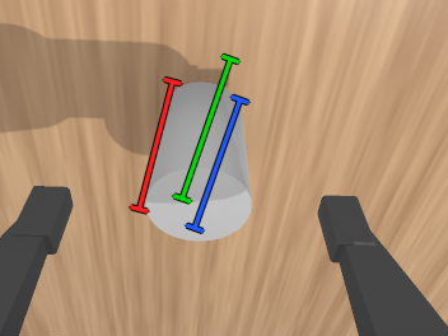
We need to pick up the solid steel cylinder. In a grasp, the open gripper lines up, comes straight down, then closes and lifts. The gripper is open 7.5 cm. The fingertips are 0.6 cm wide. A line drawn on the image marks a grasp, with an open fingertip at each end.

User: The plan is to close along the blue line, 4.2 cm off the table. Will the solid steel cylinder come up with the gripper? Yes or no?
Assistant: Yes
